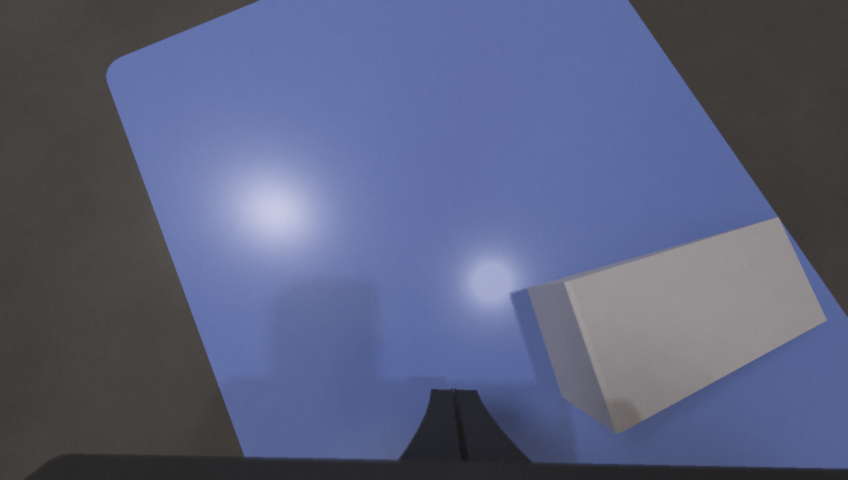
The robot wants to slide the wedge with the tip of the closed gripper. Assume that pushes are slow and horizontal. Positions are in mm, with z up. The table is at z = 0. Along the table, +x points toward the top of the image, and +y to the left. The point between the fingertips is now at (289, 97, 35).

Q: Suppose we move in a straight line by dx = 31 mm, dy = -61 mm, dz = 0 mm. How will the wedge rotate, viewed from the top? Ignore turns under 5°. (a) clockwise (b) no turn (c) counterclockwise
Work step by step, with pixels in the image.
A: The push goes from (453, 395) to (633, 297).
In the image, it goes mostly right.
The center of mass is at (656, 315). Projected to the push's height, it's at (697, 317).
The push's line passes above the center of mass.
Pushing right, above the center of mass, turns it clockwise.
Answer: a
